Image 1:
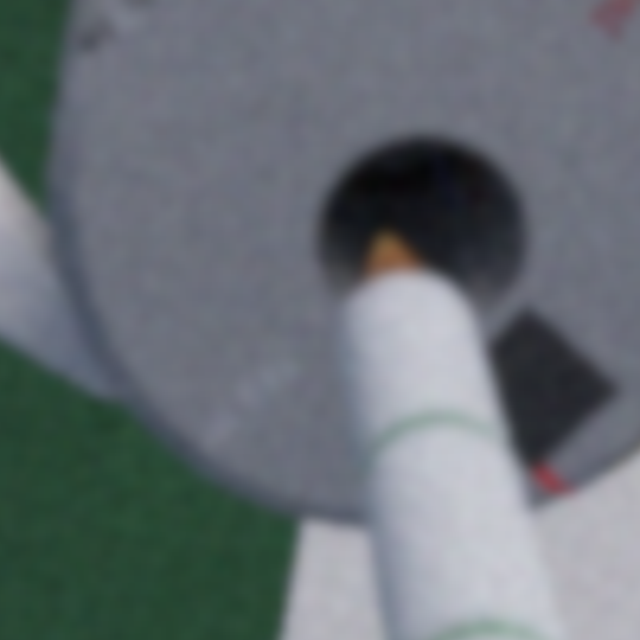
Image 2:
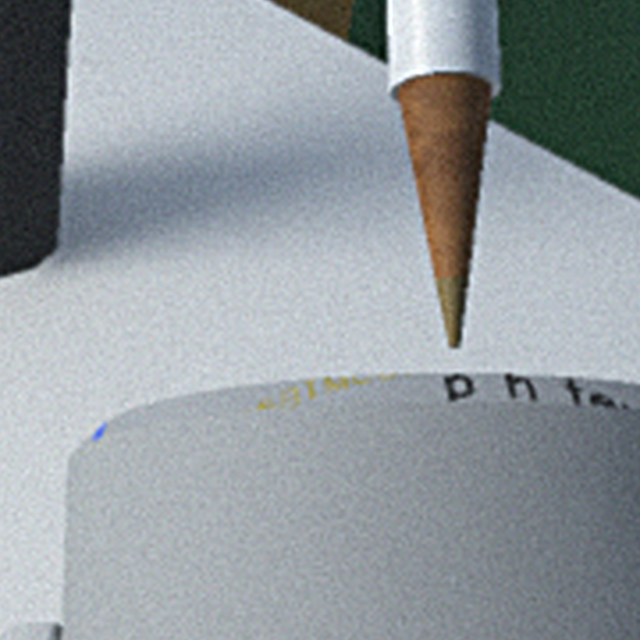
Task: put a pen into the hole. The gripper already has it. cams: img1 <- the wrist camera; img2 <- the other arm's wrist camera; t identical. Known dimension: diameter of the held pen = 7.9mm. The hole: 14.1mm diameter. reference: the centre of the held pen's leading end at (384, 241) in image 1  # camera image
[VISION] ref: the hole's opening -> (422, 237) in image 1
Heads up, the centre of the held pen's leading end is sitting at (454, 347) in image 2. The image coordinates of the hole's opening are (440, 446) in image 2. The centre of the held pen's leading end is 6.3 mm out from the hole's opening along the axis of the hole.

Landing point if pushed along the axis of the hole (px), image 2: (457, 438)
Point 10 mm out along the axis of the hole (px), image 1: (435, 287)
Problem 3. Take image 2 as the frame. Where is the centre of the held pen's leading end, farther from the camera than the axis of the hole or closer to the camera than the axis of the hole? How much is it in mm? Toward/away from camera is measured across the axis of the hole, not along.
3.3 mm closer
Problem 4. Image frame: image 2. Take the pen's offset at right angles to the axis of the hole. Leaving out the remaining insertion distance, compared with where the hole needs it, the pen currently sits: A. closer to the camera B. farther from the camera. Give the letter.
A
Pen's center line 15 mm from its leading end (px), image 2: (446, 140)
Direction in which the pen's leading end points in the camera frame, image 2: [-0.01, 0.96, -0.28]
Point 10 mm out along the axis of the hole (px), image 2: (436, 307)
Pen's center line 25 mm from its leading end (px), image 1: (414, 375)
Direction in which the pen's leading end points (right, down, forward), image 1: [0.01, -0.30, 0.95]
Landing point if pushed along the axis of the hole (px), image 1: (377, 211)
